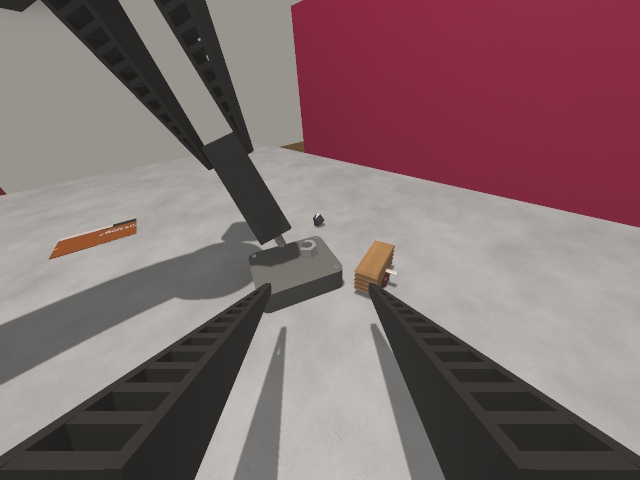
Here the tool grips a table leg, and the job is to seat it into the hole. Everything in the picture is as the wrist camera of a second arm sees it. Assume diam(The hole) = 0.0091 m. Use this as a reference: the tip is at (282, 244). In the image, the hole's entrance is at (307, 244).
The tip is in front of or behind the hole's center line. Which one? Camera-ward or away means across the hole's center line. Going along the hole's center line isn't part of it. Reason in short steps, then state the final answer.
Tip at (282, 244), hole at (307, 244)
Gap along the axis ≈ 1.2 mm
Pushed straight in, it lands at (282, 245)
Its miss has a component of 2.9 px away from the viewer
Scale that way ≈ 0.63 px/mm
Offset = 2.9 / 0.63 = 4.6 mm
Final answer: Behind
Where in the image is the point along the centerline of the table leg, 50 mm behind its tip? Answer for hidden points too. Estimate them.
(253, 197)
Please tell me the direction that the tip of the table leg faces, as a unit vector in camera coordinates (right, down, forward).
[0.35, 0.75, 0.56]
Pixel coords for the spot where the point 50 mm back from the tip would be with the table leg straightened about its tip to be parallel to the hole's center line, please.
(272, 192)
